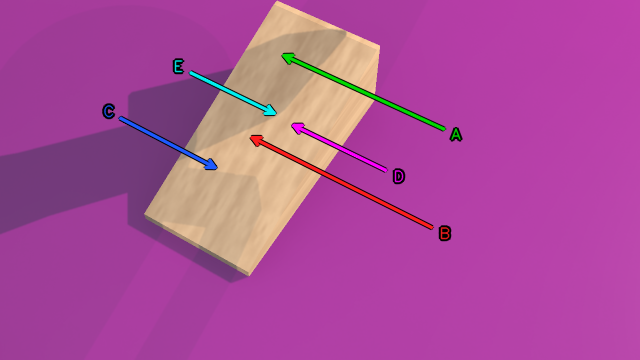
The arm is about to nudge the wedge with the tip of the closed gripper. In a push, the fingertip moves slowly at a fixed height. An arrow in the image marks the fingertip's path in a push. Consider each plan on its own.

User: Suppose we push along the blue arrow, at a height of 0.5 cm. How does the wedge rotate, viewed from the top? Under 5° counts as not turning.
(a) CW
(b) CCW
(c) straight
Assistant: b

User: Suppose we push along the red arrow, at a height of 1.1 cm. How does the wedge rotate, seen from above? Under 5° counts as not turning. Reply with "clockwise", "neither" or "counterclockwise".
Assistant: clockwise

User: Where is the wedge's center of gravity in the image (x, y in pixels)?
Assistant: (282, 117)
